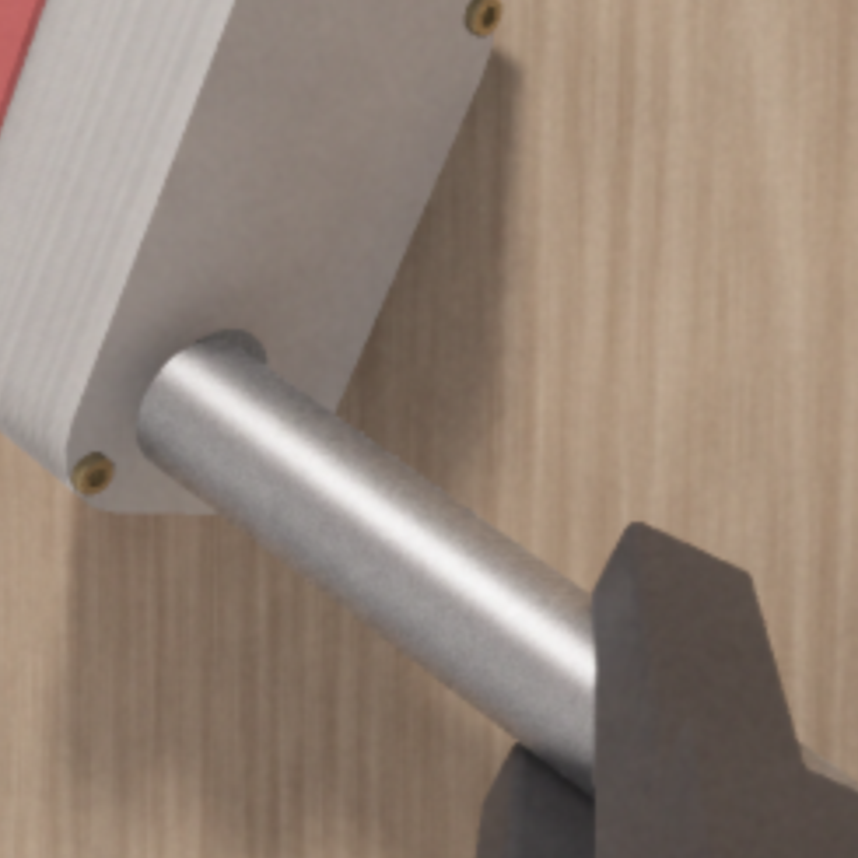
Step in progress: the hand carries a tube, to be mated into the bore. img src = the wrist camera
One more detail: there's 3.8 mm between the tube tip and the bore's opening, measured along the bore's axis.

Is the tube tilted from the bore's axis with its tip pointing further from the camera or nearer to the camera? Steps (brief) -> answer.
If it were straight, the tube would be seen about 50° from end-on
It's seen about 53° from end-on
Its tail end leans 53 - 50 = 3° further from the camera, so its tip points nearer to the camera
Answer: Nearer

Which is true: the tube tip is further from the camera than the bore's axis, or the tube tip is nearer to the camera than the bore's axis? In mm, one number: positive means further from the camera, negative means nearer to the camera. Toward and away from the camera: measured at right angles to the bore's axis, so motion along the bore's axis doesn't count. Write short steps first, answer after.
Tip at x=193, y=404, bore at x=212, y=393
Gap along the axis ≈ 3.8 mm
Pushed straight in, it lands at x=173, y=388
Its miss has a component of 33.8 px nearer to the camera
Scale that way ≈ 5.45 px/mm
Offset = 33.8 / 5.45 = 6.2 mm
Answer: -6.2
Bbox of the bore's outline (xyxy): [154, 328, 267, 455]
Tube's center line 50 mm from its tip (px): x=501, y=628
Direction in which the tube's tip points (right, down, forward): [-0.75, -0.54, 0.38]
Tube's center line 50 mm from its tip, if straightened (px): x=489, y=626
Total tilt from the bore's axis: 3°
